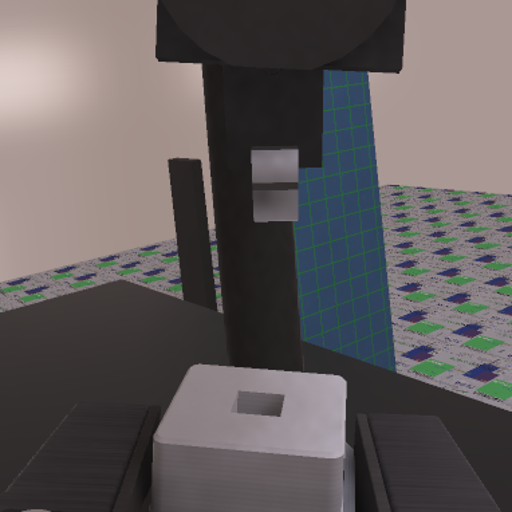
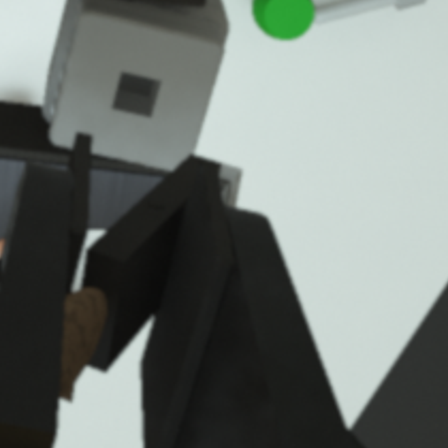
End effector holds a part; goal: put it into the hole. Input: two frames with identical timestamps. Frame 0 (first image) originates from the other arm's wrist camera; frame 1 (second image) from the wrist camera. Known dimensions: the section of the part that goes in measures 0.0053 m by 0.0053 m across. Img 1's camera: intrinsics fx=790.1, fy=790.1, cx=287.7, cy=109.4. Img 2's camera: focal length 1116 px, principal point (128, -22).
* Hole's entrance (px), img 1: (258, 403)
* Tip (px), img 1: (275, 208)
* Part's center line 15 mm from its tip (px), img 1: (273, 99)
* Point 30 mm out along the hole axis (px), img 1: (270, 136)
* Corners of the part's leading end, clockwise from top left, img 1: (254, 196), (297, 196), (298, 221), (253, 222)
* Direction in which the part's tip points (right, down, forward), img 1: [0.01, 0.88, 0.48]
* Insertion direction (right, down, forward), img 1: [-0.05, 1.00, 0.08]
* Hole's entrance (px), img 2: (136, 94)
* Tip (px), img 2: (218, 182)
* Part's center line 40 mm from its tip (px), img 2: (67, 341)
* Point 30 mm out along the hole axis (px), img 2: (141, 207)
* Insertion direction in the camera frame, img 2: [-0.01, -0.30, 0.95]
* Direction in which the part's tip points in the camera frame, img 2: [0.38, -0.16, 0.91]
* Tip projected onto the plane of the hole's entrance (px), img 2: (204, 111)
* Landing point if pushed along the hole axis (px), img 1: (268, 369)
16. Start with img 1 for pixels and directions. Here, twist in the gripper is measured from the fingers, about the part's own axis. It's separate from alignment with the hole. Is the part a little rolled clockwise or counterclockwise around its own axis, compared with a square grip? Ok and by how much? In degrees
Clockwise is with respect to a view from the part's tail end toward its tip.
Counterclockwise, 6.2 degrees
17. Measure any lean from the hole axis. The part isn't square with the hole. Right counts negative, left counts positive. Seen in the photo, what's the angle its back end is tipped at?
3.2°
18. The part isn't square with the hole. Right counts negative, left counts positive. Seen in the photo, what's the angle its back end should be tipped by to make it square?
-3.2°
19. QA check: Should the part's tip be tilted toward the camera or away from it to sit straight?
The tip should be tilted 24.1° toward the camera.
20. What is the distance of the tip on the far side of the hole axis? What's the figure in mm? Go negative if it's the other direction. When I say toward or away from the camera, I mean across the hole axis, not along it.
9.3
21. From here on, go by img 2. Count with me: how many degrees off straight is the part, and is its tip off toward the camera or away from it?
10.2 degrees, away from the camera.
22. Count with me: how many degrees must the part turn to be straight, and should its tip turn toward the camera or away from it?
10.2 degrees, toward the camera.
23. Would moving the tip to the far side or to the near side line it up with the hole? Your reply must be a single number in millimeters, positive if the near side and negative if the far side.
3.4
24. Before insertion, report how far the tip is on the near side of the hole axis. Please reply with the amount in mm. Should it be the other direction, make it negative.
-3.4
